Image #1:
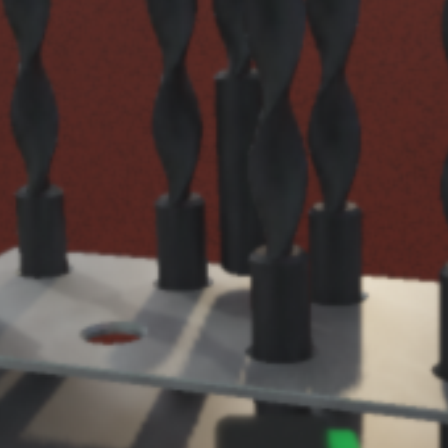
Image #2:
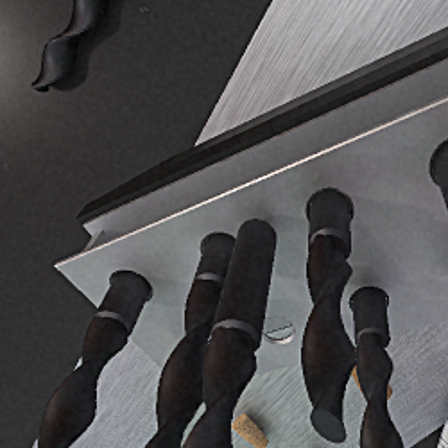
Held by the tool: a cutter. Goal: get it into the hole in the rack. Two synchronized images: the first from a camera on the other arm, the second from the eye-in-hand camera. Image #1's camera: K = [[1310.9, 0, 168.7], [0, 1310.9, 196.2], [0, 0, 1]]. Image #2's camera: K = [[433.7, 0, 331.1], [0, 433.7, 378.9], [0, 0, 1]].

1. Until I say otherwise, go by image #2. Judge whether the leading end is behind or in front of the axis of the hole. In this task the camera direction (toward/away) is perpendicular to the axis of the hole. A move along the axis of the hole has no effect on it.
in front
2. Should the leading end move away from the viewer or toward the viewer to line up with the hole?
away
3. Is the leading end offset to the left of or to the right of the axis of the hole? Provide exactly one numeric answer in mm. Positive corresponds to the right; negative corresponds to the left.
-9.8
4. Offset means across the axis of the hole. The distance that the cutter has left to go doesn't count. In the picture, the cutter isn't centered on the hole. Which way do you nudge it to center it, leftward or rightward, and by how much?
Rightward, 9.8 mm
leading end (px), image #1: (246, 270)
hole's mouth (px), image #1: (113, 332)
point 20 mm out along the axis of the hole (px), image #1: (108, 229)
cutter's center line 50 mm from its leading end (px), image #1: (238, 28)
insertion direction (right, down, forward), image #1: [0.04, 0.97, 0.23]
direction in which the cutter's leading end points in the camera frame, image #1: [0.04, 0.97, 0.22]
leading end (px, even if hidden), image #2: (258, 235)
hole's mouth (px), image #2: (276, 331)
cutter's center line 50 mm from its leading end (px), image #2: (228, 372)
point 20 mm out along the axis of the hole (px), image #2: (271, 375)
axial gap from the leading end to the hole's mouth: 3.0 mm
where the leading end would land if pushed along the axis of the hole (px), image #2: (259, 229)
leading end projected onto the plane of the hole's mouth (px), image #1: (246, 284)
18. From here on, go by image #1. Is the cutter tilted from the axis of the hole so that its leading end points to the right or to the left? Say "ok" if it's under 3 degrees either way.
ok
